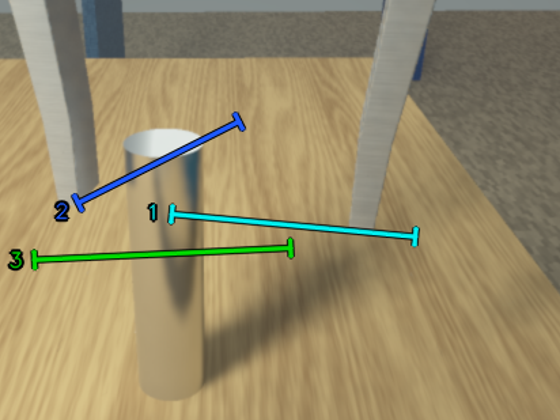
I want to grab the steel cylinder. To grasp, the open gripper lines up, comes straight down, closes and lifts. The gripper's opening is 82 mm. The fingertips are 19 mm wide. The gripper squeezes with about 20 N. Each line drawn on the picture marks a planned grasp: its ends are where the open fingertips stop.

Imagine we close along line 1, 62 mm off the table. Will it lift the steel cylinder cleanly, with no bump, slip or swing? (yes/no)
no
